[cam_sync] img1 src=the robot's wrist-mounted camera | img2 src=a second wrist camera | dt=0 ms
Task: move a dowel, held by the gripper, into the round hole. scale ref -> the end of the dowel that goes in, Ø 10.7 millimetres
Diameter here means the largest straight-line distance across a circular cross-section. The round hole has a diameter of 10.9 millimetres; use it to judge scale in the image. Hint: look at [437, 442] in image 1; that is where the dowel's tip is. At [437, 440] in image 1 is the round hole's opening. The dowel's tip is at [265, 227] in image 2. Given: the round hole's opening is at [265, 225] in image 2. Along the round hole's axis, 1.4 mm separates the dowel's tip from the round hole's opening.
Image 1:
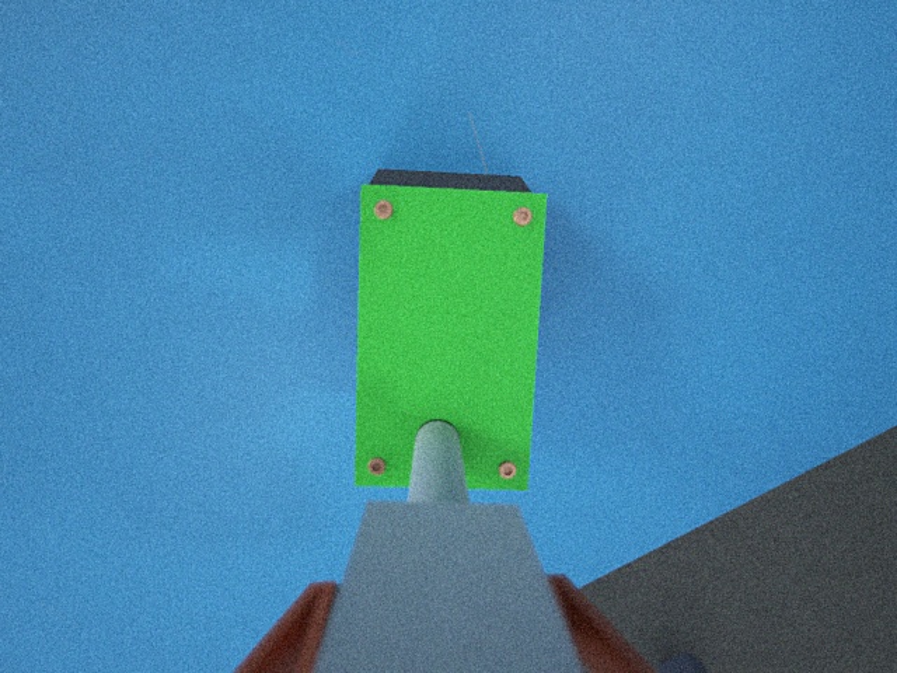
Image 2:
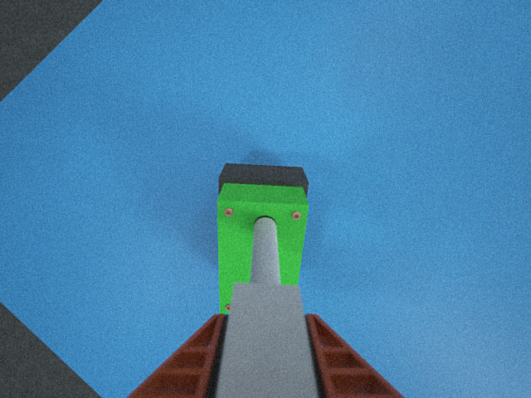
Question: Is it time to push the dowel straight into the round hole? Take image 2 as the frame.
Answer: Yes. It's lined up and straight, so push it straight in.
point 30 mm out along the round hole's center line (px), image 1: [438, 498]
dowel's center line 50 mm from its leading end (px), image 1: [440, 577]
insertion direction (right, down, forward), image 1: [-0.03, -0.11, 0.99]
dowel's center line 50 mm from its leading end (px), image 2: [264, 310]
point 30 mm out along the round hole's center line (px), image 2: [264, 265]
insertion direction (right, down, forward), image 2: [0.00, -0.41, 0.91]
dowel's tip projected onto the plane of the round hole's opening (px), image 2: [265, 225]
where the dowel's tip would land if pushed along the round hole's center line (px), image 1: [437, 440]
